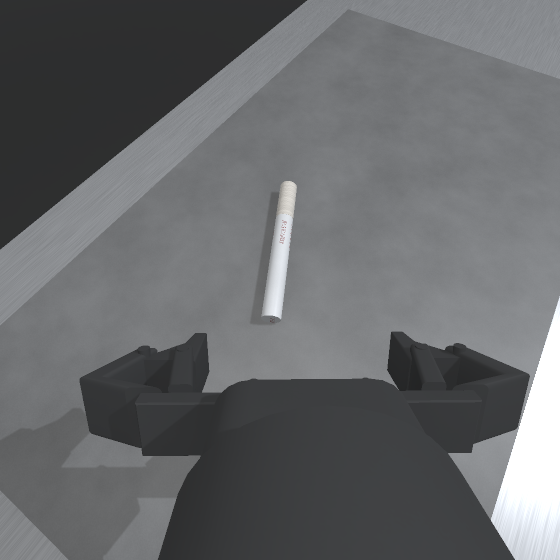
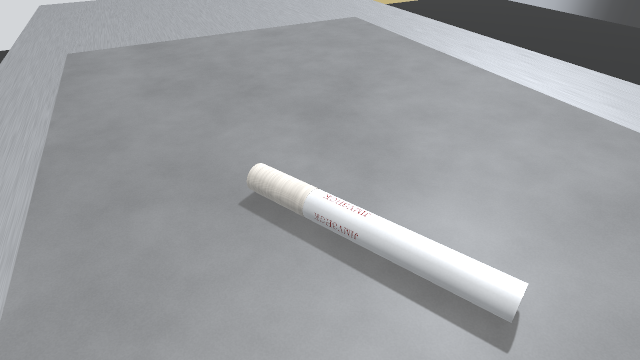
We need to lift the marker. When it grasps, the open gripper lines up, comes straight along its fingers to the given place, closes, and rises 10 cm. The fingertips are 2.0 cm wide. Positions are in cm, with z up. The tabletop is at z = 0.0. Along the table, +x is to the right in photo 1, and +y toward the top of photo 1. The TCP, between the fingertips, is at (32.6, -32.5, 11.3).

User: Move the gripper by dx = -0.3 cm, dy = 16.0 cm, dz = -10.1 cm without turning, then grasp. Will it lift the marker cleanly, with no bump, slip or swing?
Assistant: Yes.

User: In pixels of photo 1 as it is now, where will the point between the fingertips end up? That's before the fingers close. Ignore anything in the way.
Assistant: (284, 212)

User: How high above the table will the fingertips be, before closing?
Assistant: 1.3 cm

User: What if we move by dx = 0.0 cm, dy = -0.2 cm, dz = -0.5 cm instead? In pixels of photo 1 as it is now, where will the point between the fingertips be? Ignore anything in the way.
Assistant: (298, 358)

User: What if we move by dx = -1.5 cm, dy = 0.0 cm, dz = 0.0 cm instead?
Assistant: (264, 352)

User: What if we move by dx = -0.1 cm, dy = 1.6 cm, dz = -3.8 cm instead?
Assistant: (292, 343)

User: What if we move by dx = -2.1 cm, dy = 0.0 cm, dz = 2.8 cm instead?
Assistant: (247, 330)

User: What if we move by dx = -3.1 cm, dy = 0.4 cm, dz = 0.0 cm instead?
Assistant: (230, 344)

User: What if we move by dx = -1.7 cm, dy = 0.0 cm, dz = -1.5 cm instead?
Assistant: (263, 360)

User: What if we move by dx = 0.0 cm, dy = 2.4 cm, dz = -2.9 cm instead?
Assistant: (294, 323)

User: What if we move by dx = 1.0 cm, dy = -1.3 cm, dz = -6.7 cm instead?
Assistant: (309, 404)
